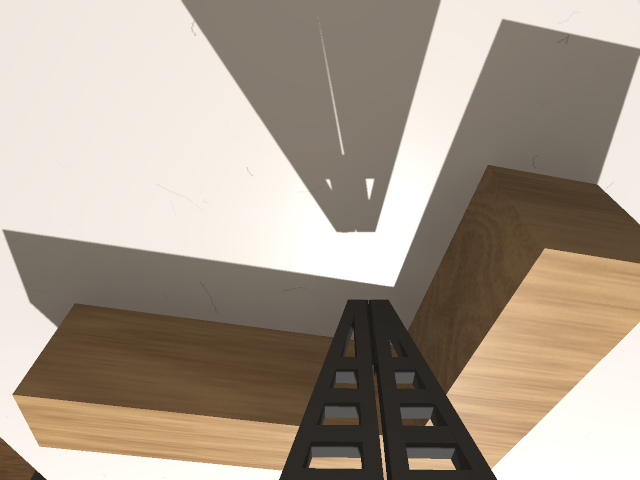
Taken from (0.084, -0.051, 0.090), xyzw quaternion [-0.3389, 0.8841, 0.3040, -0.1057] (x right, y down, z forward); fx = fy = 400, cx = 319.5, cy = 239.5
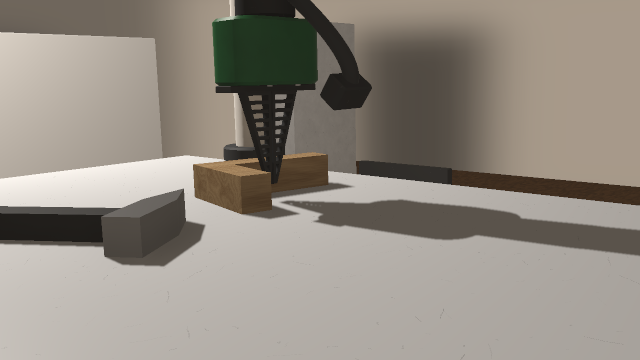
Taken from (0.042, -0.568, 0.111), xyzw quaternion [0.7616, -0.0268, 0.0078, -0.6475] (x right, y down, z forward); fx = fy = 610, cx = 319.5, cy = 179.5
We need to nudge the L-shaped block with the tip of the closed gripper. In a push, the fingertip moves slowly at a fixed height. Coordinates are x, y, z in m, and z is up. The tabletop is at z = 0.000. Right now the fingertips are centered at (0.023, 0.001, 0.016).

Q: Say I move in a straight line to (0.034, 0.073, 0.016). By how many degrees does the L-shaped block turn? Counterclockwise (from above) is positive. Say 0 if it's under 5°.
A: 15
